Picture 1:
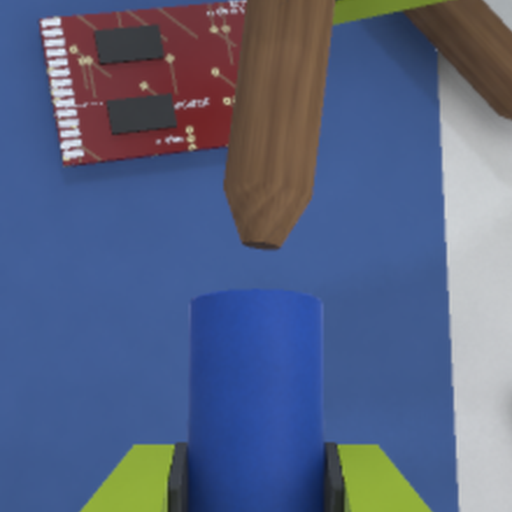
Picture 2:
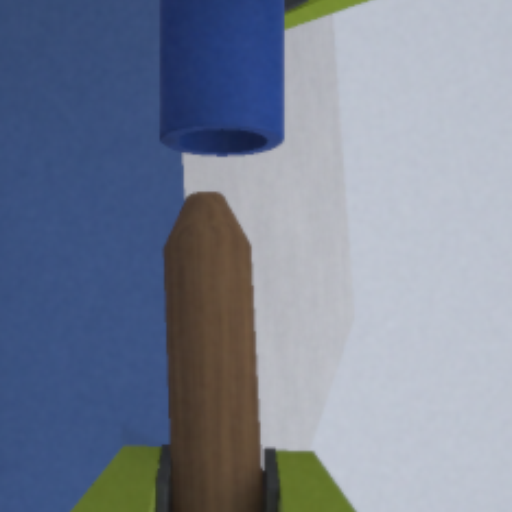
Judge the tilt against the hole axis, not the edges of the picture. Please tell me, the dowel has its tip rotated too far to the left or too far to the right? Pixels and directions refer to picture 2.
Too far to the left.

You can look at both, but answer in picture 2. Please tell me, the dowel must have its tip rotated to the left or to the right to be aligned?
To the right.

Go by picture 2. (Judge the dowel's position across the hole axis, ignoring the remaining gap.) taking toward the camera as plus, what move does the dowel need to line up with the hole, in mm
-0.7 mm

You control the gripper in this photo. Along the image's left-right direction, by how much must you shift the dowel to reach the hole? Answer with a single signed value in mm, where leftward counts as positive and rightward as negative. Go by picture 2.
-2.5 mm

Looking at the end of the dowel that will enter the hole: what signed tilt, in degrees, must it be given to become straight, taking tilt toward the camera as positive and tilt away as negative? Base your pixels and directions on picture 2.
7°

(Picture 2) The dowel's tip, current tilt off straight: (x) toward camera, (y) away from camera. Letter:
y
